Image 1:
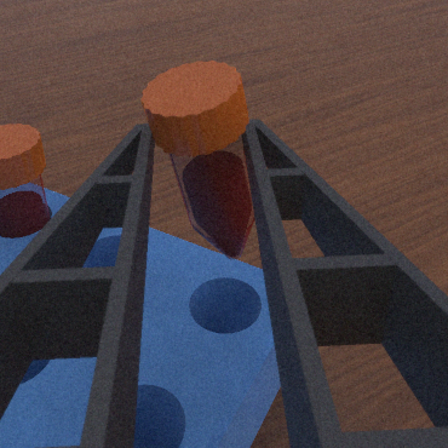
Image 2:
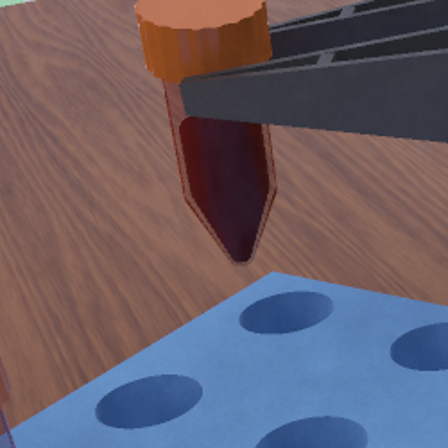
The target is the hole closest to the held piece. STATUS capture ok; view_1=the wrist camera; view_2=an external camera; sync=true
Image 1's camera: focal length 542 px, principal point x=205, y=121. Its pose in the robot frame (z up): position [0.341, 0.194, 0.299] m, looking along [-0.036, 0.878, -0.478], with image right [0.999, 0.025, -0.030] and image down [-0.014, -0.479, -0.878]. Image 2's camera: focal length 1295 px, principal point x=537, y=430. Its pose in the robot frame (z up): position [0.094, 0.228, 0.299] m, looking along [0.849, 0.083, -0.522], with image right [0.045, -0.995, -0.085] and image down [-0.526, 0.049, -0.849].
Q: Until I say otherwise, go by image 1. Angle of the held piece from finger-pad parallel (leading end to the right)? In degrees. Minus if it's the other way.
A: 10.2
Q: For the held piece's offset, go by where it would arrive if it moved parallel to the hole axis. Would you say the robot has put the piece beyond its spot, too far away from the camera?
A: Yes
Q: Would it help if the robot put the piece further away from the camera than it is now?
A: No
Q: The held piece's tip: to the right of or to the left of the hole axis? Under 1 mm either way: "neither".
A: Right
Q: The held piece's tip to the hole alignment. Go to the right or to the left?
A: Left
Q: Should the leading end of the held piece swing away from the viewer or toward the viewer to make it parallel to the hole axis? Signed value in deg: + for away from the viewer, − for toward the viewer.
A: -6.4
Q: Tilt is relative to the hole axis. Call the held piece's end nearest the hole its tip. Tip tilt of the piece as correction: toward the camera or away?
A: As correction, the tip should be tilted 6.4° toward the camera.
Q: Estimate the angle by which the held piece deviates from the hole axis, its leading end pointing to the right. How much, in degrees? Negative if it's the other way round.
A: 9.8
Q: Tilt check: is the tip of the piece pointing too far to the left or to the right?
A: right
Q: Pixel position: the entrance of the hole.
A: x=225, y=304
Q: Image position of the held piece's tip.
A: x=234, y=253
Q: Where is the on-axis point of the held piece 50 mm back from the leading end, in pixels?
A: x=196, y=110
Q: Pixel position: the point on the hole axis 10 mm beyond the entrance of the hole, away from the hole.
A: x=224, y=277
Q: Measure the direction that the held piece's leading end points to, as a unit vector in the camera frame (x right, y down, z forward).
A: [0.20, 0.80, 0.56]
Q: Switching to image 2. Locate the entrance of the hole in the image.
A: x=286, y=312
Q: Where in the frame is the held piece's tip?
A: x=241, y=260
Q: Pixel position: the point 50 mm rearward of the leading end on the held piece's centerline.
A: x=205, y=36
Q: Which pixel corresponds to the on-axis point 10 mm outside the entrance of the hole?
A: x=277, y=269
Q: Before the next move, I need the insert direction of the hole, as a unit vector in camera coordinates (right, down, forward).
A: [0.09, 0.85, 0.52]
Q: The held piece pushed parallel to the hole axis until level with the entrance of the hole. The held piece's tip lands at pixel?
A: x=252, y=308
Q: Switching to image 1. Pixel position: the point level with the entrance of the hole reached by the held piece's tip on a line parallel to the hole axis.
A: x=234, y=282
